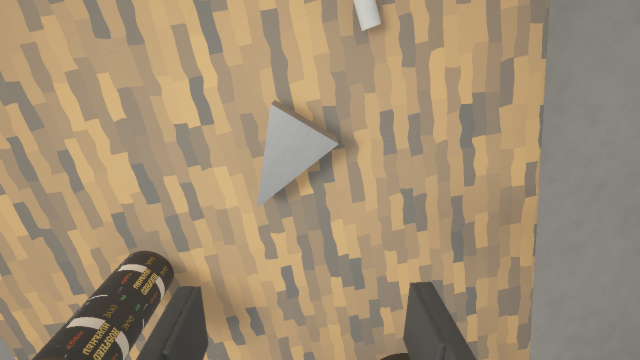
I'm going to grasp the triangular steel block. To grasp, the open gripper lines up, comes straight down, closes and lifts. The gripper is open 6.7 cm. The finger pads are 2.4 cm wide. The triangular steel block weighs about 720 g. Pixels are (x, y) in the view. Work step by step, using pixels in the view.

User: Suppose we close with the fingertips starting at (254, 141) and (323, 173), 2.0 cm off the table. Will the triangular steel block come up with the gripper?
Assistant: Way in: clear.
The fingers overlap it by 1.3 cm from their tips.
Width at the pads: 4.6 cm
Once gripped, the pads press on it about 20° from head-on.
Weight: about 720 g
Center of mass: (289, 149), 0.6 cm horizontally from the middle of where it's gripped
The pads can hold that.
Answer: Yes.
